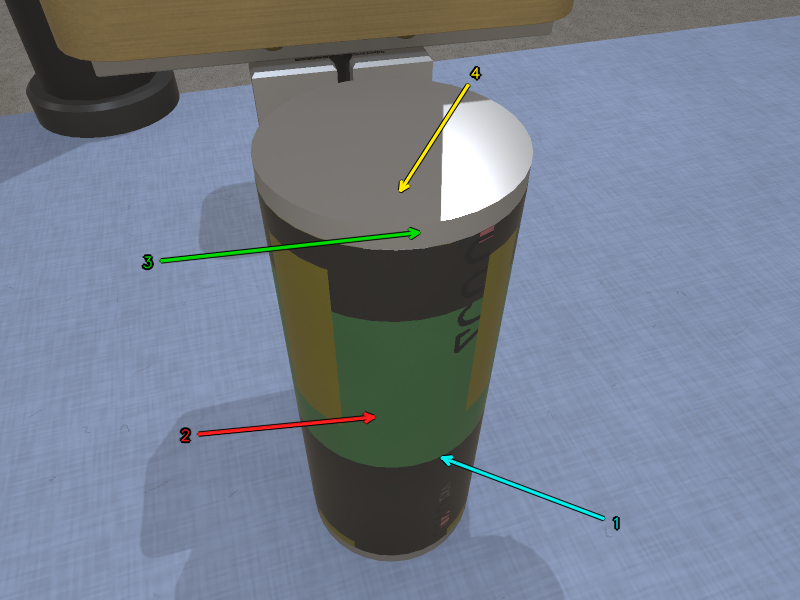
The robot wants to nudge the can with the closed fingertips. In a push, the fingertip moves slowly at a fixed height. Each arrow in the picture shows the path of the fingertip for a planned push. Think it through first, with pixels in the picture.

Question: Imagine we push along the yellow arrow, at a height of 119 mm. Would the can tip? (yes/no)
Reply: Center of mass: [391, 362]
Path: [468, 85] to [400, 190]
The push is 119 mm up, and the edge of the base is 26 mm past the center of mass.
Tipping takes table friction over about 0.2, and most tables have more.
Answer: yes
